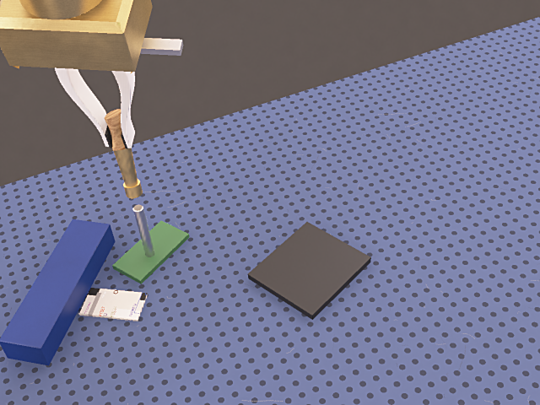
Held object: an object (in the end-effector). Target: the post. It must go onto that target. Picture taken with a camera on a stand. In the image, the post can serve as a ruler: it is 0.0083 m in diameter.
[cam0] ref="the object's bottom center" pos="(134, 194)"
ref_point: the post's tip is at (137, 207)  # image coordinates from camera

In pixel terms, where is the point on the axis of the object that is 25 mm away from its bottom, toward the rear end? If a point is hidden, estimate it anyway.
(127, 168)
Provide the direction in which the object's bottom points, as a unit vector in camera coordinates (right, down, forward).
[0.12, 0.82, 0.56]
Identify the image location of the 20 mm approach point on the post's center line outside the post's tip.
(133, 189)
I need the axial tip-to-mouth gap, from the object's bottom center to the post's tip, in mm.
9.1 mm
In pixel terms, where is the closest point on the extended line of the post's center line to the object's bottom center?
(135, 199)
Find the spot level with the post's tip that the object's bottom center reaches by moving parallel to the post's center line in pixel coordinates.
(136, 202)
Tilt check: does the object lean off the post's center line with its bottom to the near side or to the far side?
near side
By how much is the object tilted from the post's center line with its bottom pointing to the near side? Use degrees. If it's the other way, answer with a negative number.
9
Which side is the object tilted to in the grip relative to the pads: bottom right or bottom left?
right
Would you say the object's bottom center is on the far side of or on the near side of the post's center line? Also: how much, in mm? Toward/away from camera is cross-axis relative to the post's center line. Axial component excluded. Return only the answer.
far side, 7.0 mm
